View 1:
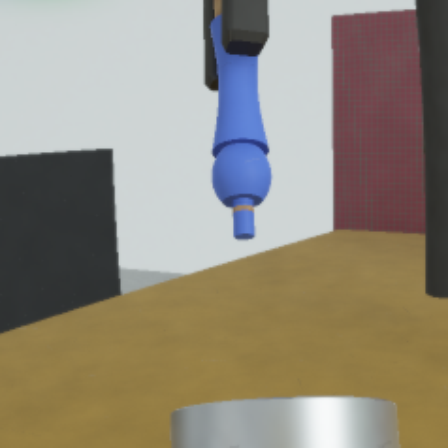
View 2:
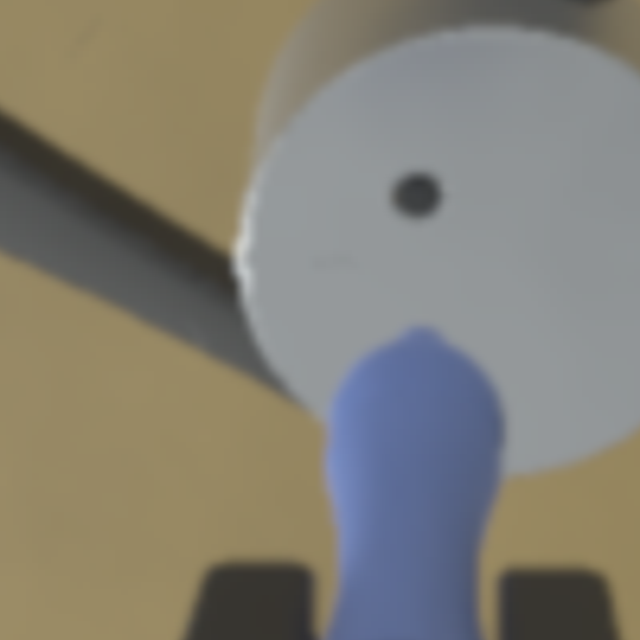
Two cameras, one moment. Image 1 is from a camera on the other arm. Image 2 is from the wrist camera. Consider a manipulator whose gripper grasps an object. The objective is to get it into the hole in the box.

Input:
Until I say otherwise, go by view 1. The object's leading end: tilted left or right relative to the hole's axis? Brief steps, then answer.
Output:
Leading end at [244, 236]
30 mm back along its center line: [238, 89]
If it were straight, that would be at [243, 92]
The difference has a component of 5.5 px left
At about 5.2 px/mm, that's 5.5 / 5.2 = 1.1 mm
Its tail end leans asin(1.1 / 30) = 2° that way, so its leading end points right
Final answer: Right
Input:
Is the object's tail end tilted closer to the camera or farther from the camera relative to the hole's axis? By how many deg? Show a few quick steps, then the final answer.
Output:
Leading end at [244, 236]
30 mm back along its center line: [238, 89]
If it were straight, that would be at [243, 92]
The difference has a component of 4.1 px closer to the camera
At about 2.83 px/mm, that's 4.1 / 2.83 = 1.4 mm
Its tail end leans asin(1.4 / 30) = 3° that way, so its leading end points farther from the camera
Final answer: Closer, 3°
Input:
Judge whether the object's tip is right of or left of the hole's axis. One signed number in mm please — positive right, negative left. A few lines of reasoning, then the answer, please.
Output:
Leading end at [244, 236], hole at [259, 407]
Gap along the axis ≈ 29.8 mm
Pushed straight in, it lands at [248, 407]
Its miss has a component of 10.7 px left
Scale that way ≈ 6.06 px/mm
Offset = 10.7 / 6.06 = 1.8 mm
Final answer: -1.8
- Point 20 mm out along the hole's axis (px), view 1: [255, 291]
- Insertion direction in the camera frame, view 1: [0.06, 0.96, -0.27]
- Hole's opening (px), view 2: [418, 197]
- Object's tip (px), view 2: [421, 350]
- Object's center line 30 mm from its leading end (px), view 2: [408, 579]
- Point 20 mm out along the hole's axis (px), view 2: [421, 310]
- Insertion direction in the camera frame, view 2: [-0.08, -0.29, 0.95]
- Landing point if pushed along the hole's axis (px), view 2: [416, 175]
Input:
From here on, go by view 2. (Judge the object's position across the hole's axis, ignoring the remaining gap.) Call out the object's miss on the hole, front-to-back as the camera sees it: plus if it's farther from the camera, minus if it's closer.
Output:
-1.9 mm
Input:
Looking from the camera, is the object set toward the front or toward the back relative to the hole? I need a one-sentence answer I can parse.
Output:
It is set toward the front.
